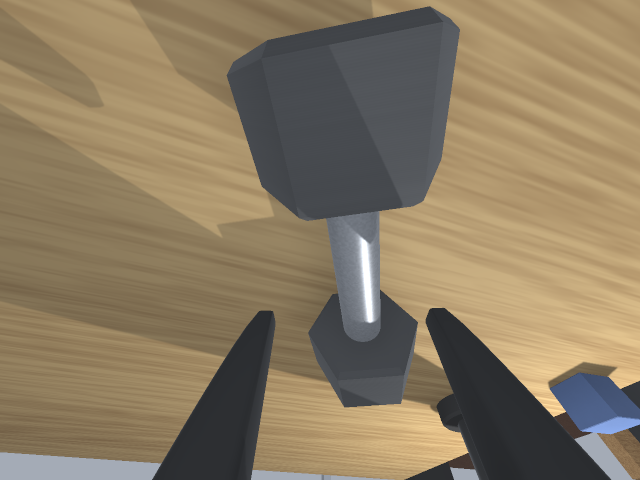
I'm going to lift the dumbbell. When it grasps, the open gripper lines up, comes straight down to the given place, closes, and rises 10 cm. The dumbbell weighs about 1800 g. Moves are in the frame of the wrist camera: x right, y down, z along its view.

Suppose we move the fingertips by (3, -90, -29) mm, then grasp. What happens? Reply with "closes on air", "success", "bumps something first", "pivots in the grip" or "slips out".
bumps something first

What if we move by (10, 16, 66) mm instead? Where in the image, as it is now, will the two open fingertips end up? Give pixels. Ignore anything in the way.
(307, 308) and (398, 307)

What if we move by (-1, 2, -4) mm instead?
(270, 325) and (429, 323)
